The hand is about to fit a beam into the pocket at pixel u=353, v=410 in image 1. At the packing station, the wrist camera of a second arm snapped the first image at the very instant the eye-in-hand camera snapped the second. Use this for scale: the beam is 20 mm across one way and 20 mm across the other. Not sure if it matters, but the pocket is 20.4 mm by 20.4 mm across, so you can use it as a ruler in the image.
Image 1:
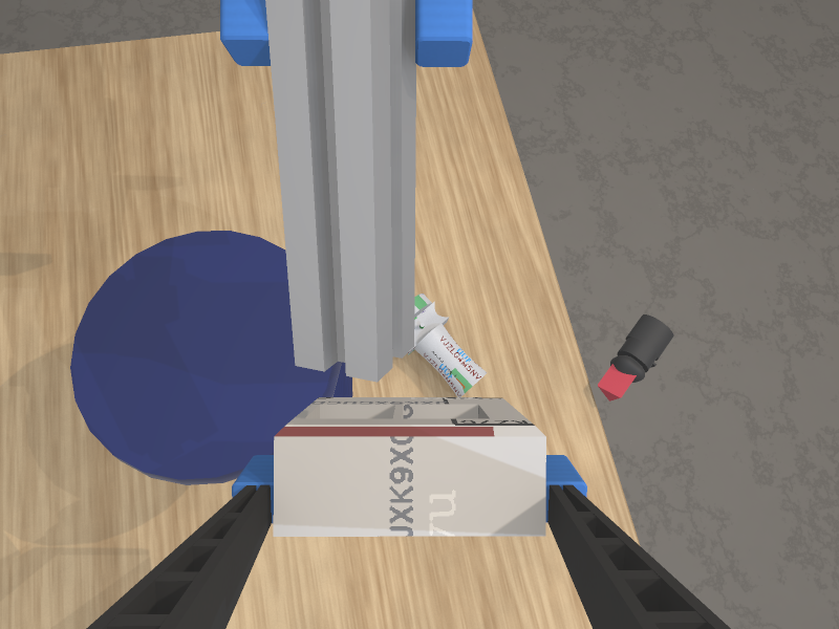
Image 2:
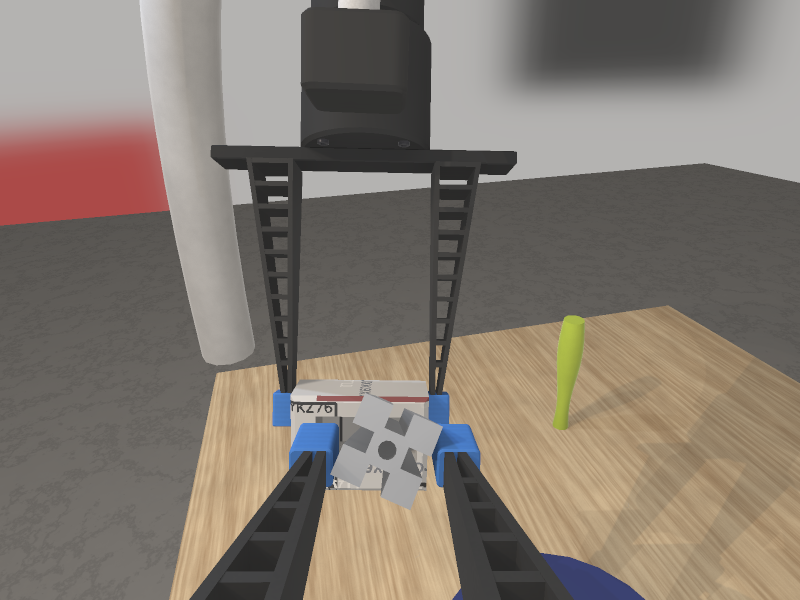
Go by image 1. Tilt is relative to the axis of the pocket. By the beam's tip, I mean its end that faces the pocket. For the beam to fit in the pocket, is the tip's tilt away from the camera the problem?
Yes

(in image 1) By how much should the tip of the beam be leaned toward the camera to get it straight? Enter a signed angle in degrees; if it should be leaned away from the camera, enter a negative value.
20°

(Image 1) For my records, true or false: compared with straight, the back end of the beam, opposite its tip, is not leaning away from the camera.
True

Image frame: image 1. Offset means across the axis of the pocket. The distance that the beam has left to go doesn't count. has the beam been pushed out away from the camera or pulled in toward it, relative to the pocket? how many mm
pulled in toward the camera, 11 mm

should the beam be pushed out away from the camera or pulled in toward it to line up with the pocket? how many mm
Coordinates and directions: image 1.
pushed out away from the camera, 11 mm

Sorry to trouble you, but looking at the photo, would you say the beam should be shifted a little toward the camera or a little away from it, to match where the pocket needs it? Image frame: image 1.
away

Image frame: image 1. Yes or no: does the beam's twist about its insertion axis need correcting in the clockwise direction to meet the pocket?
No

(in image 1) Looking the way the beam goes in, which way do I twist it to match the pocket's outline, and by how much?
Counterclockwise, 22°

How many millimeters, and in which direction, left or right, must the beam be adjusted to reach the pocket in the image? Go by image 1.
1 mm, left

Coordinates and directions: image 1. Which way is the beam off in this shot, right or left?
It's off to the right.

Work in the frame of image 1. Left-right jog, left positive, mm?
1 mm

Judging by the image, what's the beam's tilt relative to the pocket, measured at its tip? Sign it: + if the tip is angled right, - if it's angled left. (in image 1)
2°

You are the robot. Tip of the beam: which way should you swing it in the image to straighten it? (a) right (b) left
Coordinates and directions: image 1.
b

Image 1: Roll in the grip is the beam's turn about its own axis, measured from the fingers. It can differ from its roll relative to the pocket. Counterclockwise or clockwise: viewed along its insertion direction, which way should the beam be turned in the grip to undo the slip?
It should be turned counterclockwise in the grip.

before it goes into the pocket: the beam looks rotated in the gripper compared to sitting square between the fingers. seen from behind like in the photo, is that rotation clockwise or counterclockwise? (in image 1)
clockwise
